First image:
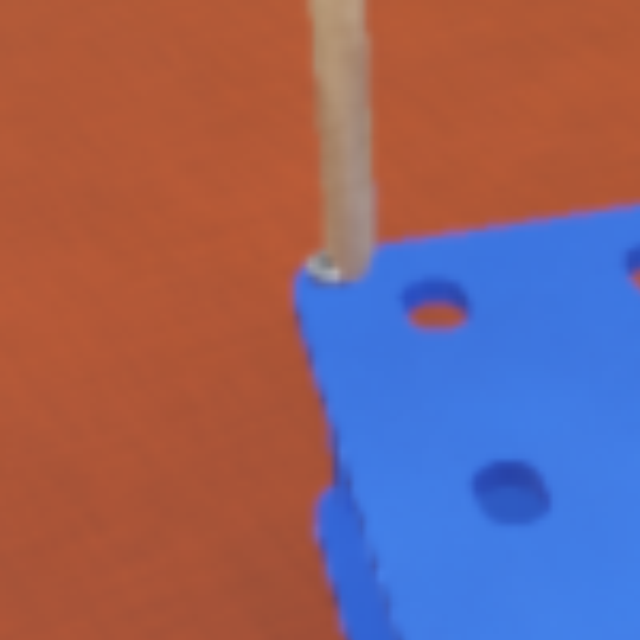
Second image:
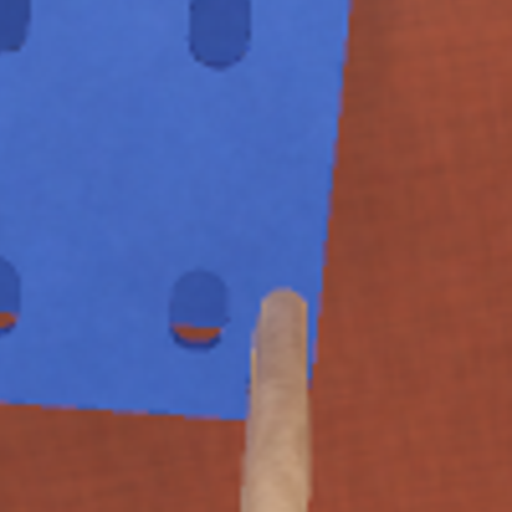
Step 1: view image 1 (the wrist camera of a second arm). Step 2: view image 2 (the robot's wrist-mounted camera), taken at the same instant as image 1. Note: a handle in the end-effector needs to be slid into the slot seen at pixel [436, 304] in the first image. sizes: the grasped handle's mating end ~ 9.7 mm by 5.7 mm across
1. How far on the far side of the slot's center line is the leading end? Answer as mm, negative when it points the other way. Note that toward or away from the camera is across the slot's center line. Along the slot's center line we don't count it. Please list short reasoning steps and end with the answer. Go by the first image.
The first image: leading end at (351,268), slot at (436,304)
The second image: leading end at (280,313), slot at (198,311)
Let g be the gap along the axis, d the offset away from the first image's camera, and s the offset to the right in the first image
s ≈ -9.6 mm
In the first image it looks 4.7 mm out along the axis: 0.84 g + 0.54 d + 0.01 s = 4.7
In the second image it looks -0.6 mm out along the axis: 0.35 g + 0.93 d - 0.14 s = -0.6
Solving: g = 9.3 mm, d = -5.6 mm
So: -5.6
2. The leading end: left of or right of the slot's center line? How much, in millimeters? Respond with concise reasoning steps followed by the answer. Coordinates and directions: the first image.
Leading end at (351,268), slot at (436,304)
Gap along the axis ≈ 9.3 mm
Pushed straight in, it lands at (357,335)
Its miss has a component of 81.2 px left
Scale that way ≈ 8.46 px/mm
Offset = 81.2 / 8.46 = 9.6 mm
So: Left, 9.6 mm
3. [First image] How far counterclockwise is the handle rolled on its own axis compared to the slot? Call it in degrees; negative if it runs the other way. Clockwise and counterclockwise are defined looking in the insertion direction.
-9
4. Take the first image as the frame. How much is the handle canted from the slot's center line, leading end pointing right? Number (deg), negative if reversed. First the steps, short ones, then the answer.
Leading end at (351,268)
20 mm back along its center line: (343,113)
If it were straight, that would be at (338,116)
The difference has a component of 5.6 px right
At about 9.05 px/mm, that's 5.6 / 9.05 = 0.6 mm
Its rear end leans asin(0.6 / 20) = 2° that way, so its leading end points left
So: -2
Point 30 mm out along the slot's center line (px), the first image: (422,82)
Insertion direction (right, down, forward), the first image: [0.00, 0.84, 0.54]
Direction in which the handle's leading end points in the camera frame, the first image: [-0.02, 0.86, 0.51]
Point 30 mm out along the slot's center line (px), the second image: (191,402)
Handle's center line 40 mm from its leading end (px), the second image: (275,462)
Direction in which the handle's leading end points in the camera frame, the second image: [0.04, -0.42, 0.90]
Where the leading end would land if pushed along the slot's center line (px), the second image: (278,288)
